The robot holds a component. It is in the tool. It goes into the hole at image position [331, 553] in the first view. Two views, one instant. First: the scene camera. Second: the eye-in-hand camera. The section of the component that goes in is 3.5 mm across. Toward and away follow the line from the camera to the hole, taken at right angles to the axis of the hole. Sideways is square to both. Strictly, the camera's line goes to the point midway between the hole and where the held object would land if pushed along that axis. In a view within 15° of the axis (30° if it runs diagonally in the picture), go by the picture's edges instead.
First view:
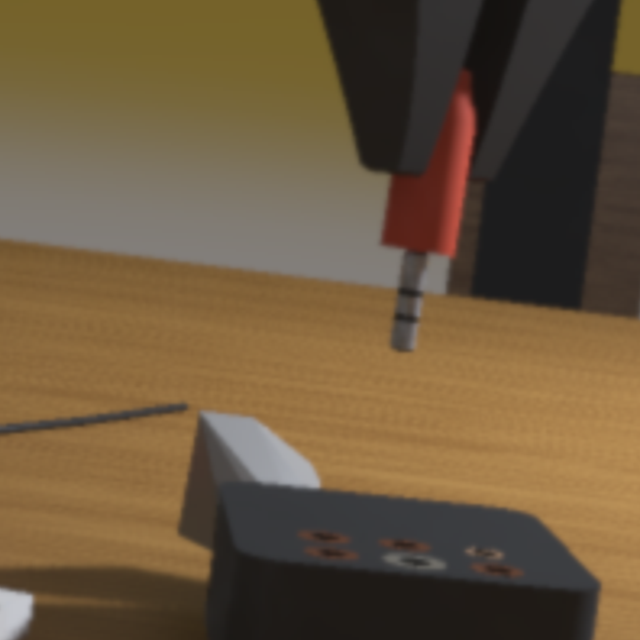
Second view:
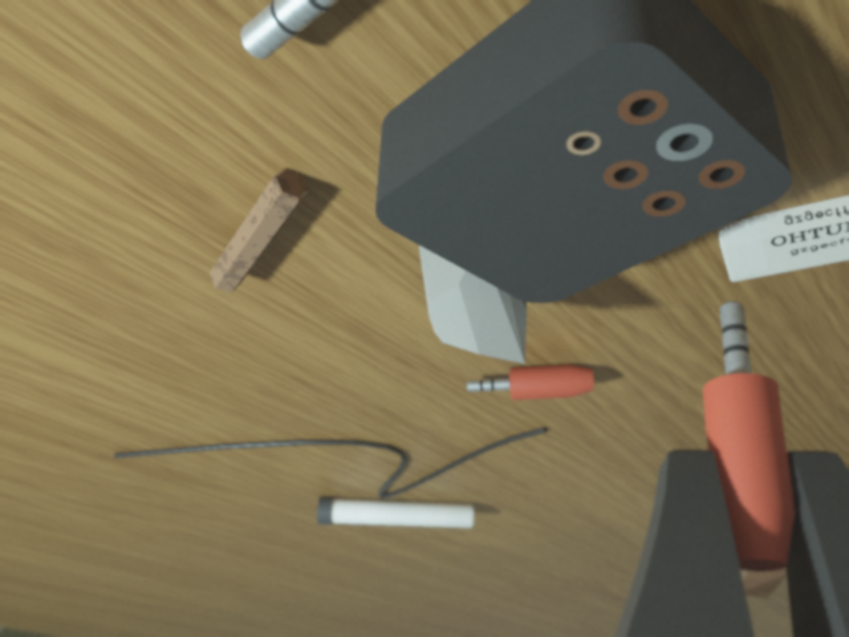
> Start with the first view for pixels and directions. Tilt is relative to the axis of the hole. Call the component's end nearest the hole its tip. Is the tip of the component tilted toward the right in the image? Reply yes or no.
no
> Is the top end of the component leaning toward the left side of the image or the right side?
Right side
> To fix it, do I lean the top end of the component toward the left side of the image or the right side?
Left side
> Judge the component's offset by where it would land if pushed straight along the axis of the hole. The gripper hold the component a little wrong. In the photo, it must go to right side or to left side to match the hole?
Left side
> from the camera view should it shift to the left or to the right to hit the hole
to the left
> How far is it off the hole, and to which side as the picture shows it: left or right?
6.1 mm to the right
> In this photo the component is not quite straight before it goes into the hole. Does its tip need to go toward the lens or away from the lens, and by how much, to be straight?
Away from the lens, 3°
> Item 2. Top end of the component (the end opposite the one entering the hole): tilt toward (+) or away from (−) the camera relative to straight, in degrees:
-3°
